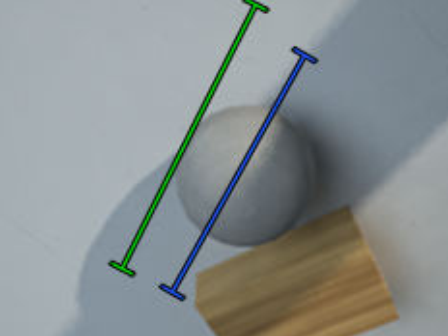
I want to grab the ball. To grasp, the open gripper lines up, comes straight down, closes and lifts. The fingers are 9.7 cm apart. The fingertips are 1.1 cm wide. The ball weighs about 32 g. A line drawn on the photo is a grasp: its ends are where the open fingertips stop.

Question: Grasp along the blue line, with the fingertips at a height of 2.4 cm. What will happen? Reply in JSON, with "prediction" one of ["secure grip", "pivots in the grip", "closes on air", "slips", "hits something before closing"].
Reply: {"prediction": "secure grip"}
